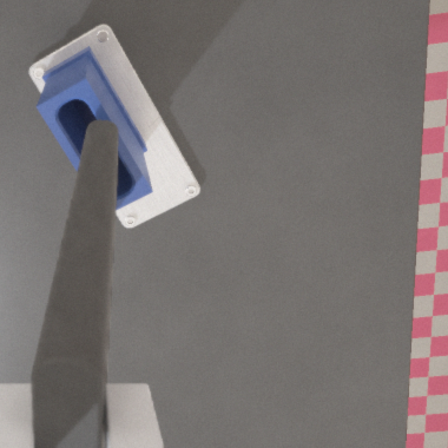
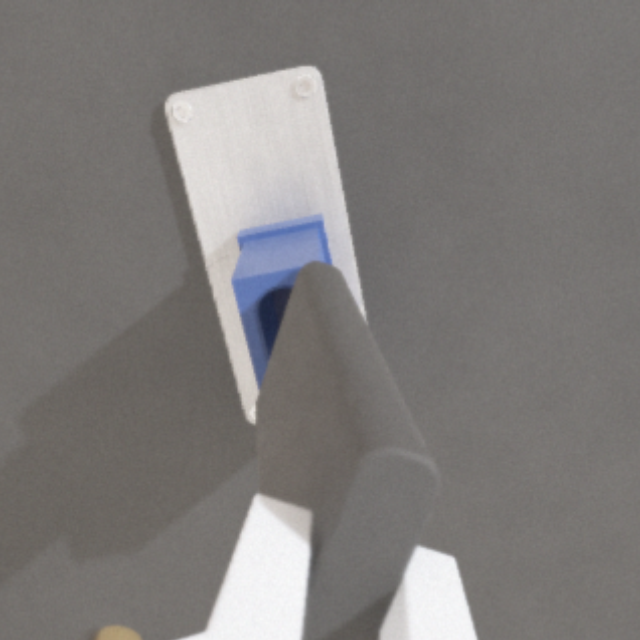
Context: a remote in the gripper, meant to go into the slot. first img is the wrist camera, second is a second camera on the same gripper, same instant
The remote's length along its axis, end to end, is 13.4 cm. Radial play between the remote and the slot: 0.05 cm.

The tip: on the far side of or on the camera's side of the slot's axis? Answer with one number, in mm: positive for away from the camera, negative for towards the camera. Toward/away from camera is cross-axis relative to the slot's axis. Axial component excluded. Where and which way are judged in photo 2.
-9.1
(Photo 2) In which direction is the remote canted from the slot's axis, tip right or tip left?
left
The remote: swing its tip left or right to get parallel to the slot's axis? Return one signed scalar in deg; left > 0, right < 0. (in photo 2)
-4
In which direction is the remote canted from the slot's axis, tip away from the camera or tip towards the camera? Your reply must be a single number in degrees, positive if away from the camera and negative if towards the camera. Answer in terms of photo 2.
1
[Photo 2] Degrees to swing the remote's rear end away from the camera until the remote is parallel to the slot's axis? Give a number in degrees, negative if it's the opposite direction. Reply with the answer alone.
1
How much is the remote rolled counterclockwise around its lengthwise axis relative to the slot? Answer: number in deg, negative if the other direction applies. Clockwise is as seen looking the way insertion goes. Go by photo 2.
-31
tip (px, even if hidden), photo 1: (101, 172)
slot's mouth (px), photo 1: (95, 150)
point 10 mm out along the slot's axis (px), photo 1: (96, 158)
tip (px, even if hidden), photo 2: (298, 346)
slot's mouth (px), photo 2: (298, 374)
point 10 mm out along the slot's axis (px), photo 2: (297, 386)
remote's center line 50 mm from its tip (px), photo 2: (311, 406)
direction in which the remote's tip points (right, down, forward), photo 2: [-0.12, -0.46, 0.88]
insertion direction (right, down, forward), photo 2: [-0.04, -0.48, 0.88]
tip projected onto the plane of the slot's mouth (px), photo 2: (299, 343)
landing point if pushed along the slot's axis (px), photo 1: (101, 169)
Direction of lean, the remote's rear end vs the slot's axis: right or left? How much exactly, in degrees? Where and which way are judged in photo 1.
left, 4°
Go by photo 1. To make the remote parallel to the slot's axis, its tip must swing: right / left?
left
